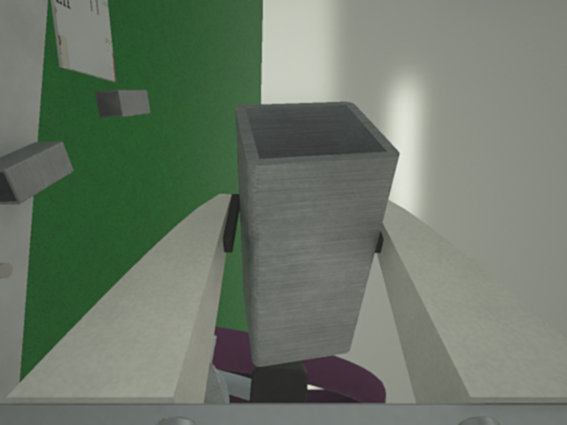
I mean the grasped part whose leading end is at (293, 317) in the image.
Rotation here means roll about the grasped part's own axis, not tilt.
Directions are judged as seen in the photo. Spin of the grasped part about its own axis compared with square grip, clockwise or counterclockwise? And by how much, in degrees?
counterclockwise, 10 degrees
